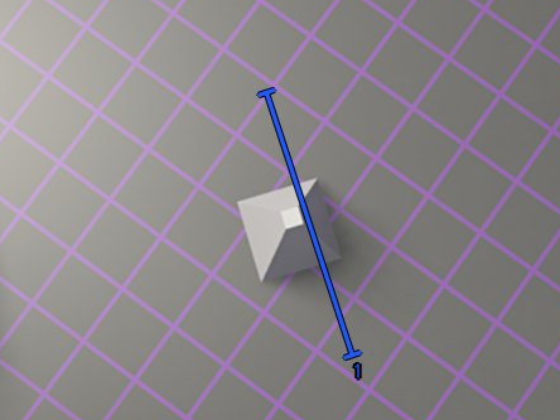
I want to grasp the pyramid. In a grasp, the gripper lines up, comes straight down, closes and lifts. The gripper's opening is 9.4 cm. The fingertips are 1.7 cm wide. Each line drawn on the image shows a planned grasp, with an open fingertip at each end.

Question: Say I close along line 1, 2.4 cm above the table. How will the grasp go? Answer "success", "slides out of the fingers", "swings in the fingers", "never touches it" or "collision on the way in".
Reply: success
